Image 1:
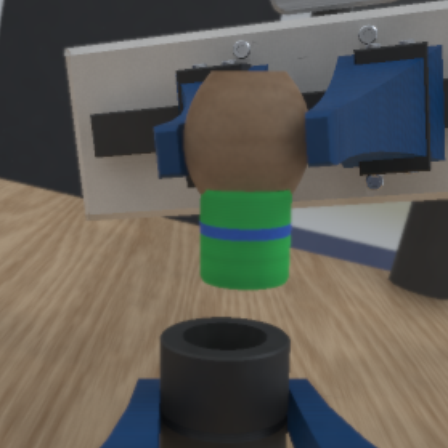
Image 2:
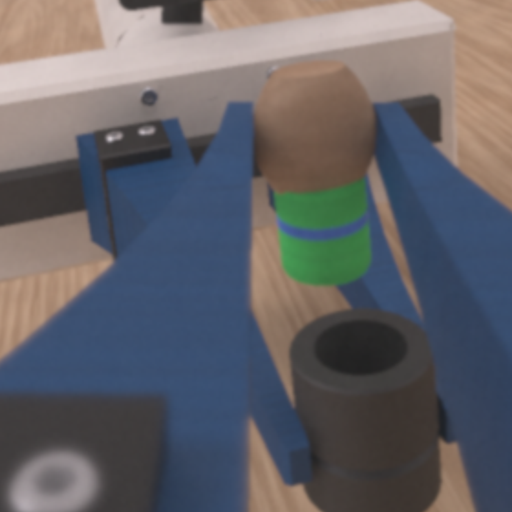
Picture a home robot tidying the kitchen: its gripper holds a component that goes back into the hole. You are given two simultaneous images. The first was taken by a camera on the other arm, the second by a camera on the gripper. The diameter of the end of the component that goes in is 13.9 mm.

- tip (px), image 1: [243, 279]
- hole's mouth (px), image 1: [224, 335]
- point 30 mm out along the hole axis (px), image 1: [228, 156]
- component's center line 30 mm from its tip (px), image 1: [248, 83]
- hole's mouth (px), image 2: [360, 346]
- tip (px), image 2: [326, 263]
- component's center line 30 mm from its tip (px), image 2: [309, 79]
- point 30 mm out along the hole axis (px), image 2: [344, 161]
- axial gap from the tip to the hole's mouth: 11.4 mm
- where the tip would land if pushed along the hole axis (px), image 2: [332, 329]
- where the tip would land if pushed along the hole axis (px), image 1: [242, 347]
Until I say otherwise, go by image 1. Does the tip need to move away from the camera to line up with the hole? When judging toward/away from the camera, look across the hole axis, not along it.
yes
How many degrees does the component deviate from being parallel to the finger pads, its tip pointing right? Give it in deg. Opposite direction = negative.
-6
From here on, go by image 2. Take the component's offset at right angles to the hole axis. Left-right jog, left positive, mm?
-4.1 mm
